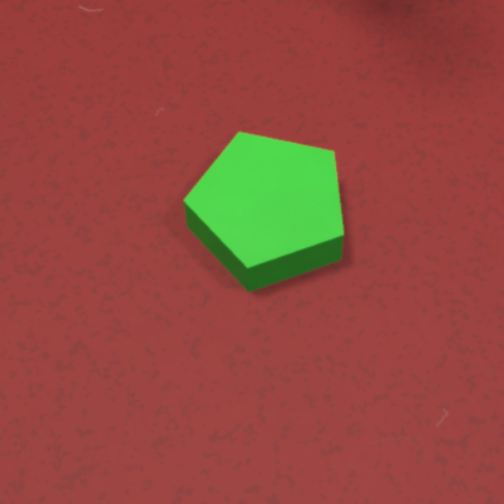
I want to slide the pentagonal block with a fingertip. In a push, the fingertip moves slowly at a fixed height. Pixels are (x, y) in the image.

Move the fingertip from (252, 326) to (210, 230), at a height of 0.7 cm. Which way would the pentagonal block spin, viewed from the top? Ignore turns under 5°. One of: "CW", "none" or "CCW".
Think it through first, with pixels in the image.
In the image, it goes mostly up.
The center of mass is at (269, 209).
The push's line passes left of the center of mass.
Pushing up, left of the center of mass, turns it clockwise.
Answer: CW
